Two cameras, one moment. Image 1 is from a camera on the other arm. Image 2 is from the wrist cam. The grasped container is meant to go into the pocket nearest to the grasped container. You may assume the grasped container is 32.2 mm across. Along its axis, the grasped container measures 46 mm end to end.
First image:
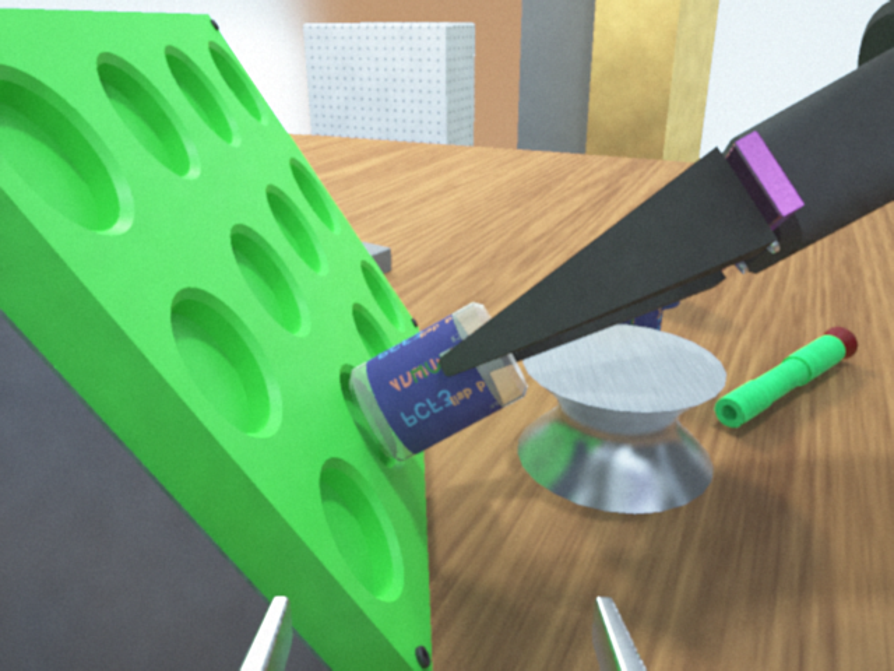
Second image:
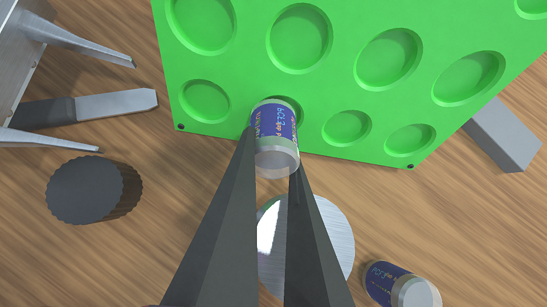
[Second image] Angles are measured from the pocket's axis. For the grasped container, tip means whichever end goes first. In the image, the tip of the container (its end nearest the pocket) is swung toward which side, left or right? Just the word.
left
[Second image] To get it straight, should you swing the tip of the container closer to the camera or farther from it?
farther
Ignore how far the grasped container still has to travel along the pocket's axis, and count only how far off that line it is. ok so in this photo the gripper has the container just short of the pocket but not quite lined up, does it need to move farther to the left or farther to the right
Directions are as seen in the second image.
farther to the right
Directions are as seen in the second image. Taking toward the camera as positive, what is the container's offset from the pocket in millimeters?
2 mm
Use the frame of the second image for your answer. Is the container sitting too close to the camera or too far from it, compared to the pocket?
Too close
